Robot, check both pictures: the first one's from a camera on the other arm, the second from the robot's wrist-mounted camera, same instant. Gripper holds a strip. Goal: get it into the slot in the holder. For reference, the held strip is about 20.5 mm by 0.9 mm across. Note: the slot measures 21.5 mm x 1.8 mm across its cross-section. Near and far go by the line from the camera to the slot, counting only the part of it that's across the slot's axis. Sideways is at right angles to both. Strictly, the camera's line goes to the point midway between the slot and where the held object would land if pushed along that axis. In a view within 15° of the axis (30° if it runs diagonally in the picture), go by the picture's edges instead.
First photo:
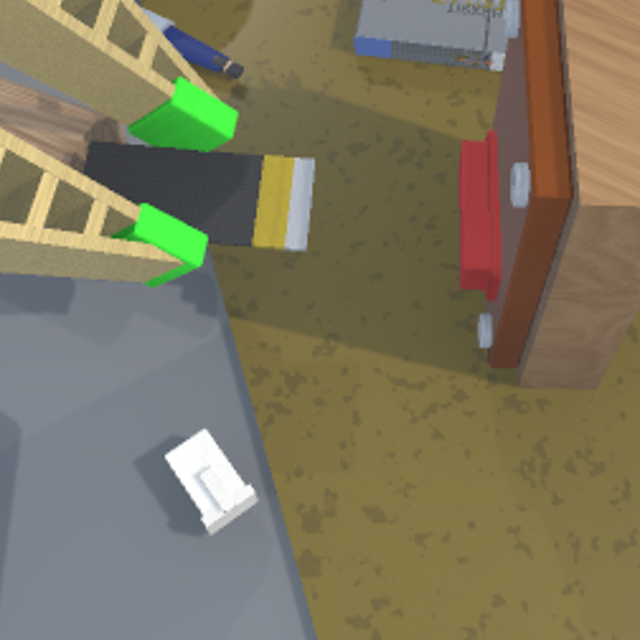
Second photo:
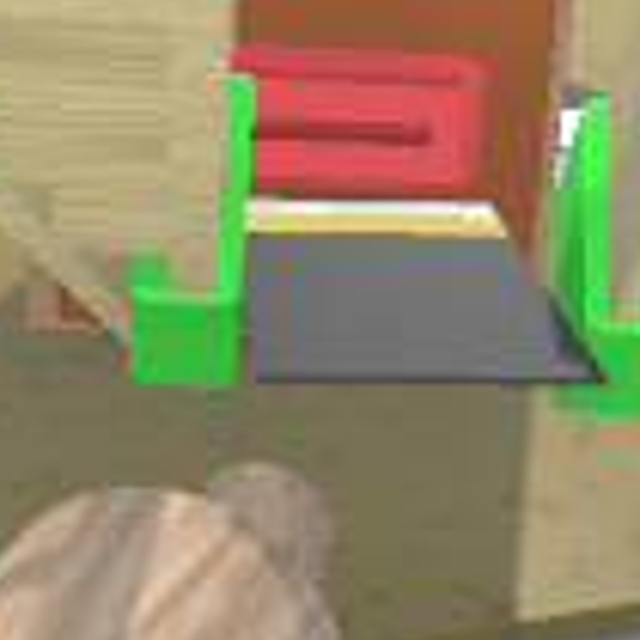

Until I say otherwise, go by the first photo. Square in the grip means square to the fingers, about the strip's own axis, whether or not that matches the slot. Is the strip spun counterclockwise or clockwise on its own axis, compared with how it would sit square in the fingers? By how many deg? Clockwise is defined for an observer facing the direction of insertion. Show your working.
Across its tip, its midline runs from (306, 250) to (315, 160)
Square in the fingers, that would run from (306, 251) to (315, 159)
So it's rolled about 2° counterclockwise
So: Counterclockwise, 2°

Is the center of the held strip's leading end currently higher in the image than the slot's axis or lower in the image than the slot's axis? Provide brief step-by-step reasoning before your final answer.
Tip at (310, 204), slot at (460, 213)
Gap along the axis ≈ 28.9 mm
Pushed straight in, it lands at (461, 208)
Its miss has a component of 4.7 px up in the image
Scale that way ≈ 5.2 px/mm
Offset = 4.7 / 5.2 = 0.9 mm
So: Higher

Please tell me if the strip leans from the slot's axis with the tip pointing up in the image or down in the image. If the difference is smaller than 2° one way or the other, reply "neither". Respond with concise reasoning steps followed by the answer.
Tip at (310, 204)
30 mm back along its center line: (152, 191)
If it were straight, that would be at (153, 200)
The difference has a component of 8.7 px up in the image
At about 5.25 px/mm, that's 8.7 / 5.25 = 1.7 mm
Its tail end leans asin(1.7 / 30) = 3° that way, so its tip points down in the image
So: Down
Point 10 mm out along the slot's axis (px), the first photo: (409, 212)
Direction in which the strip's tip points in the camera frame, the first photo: [1.00, 0.08, 0.05]
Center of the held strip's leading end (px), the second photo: (355, 206)
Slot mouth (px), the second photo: (311, 132)
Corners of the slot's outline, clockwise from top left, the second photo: (191, 117), (430, 128), (428, 147), (190, 137)
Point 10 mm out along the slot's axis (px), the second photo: (324, 163)
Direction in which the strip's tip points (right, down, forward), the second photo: [-0.08, -0.22, 0.97]
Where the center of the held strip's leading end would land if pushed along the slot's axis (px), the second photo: (313, 112)

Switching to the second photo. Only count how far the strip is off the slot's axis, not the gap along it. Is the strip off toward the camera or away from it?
toward

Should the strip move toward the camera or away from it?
away

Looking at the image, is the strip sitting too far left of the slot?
No

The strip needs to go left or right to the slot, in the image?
Left
